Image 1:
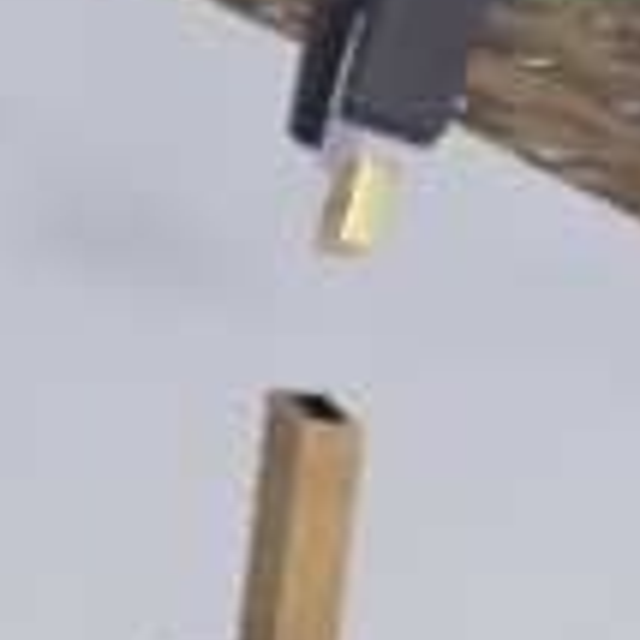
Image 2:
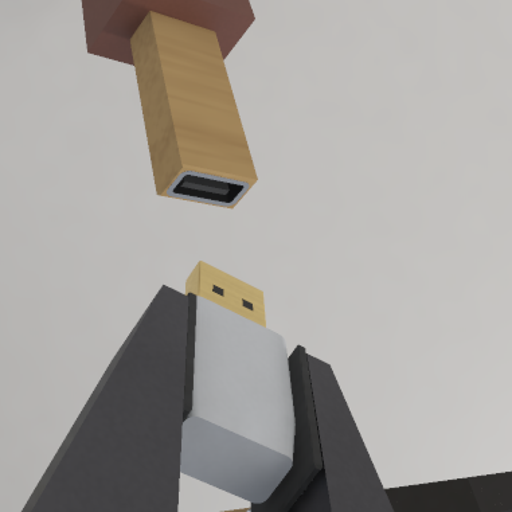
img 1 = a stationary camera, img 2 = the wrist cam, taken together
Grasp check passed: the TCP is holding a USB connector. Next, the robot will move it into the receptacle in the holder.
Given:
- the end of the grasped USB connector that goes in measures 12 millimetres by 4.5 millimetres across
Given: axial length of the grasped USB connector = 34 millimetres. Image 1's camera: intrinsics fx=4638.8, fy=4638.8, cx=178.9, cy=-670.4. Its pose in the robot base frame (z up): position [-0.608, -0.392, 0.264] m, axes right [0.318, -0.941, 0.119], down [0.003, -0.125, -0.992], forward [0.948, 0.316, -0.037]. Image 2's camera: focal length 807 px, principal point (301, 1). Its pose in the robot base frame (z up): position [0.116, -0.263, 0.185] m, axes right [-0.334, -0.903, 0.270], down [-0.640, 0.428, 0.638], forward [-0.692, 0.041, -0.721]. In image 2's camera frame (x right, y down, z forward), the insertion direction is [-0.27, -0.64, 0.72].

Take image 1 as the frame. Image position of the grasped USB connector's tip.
(341, 250)

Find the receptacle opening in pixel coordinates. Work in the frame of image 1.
(315, 407)

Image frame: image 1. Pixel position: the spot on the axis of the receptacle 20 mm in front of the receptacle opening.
(333, 263)

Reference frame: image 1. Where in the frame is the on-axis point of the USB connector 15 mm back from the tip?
(367, 146)

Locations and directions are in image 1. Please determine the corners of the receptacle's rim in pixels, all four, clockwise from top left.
(284, 392), (320, 394), (348, 421), (311, 420)

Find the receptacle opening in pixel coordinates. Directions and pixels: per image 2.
(208, 189)

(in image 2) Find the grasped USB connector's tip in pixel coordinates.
(224, 285)

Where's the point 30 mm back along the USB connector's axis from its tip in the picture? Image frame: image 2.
(226, 434)

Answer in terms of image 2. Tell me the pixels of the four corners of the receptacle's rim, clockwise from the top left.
(185, 173), (245, 185), (230, 203), (170, 192)

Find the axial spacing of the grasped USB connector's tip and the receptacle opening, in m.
0.0211 m

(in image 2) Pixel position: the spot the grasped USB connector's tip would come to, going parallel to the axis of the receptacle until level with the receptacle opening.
(201, 180)

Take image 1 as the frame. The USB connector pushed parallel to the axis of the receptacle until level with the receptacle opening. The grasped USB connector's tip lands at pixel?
(322, 402)

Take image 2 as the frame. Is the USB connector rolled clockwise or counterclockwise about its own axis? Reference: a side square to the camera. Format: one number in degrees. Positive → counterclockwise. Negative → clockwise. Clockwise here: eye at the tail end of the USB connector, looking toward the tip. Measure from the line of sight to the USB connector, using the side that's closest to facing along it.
-32

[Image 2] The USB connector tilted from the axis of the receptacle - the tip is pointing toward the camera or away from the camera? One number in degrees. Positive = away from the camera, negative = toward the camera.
26

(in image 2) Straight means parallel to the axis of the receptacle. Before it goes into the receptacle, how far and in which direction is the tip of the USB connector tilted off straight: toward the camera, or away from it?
26° away from the camera

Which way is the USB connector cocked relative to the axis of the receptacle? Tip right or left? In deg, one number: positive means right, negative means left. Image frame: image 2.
7

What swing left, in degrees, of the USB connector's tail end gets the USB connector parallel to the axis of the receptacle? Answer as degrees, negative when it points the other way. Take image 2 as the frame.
-7

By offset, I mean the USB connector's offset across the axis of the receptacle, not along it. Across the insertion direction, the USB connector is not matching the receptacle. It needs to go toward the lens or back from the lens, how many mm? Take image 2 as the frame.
Back from the lens, 3.1 mm.

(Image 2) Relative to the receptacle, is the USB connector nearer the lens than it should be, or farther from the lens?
Nearer

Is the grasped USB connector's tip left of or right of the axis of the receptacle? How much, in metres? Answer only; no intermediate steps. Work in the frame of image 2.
Left, 0.0010 m

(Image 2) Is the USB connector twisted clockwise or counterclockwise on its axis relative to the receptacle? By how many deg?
Clockwise, 2°

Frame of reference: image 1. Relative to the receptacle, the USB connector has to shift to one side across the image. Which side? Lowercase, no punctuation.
left

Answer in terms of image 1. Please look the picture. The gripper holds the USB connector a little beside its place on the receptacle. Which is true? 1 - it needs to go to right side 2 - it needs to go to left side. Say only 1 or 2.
2

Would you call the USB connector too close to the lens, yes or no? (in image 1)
No

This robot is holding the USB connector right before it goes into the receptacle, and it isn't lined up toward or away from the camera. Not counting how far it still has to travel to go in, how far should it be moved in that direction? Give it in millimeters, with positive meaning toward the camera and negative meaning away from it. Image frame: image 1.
+3.1 mm

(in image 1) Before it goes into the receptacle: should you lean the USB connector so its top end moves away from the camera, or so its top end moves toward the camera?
toward

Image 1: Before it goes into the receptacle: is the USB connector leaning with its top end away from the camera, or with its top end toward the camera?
away
